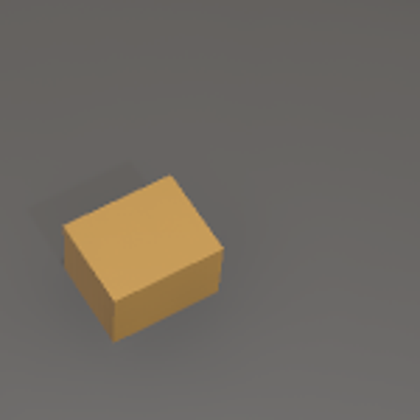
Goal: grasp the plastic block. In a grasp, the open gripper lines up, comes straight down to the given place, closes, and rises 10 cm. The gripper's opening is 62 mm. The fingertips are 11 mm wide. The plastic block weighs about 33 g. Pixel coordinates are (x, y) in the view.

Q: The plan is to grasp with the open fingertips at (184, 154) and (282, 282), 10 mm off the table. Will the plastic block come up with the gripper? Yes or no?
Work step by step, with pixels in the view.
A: Way in: clear.
Between the pads: nothing. They close 10 mm to the side of it.
Answer: No
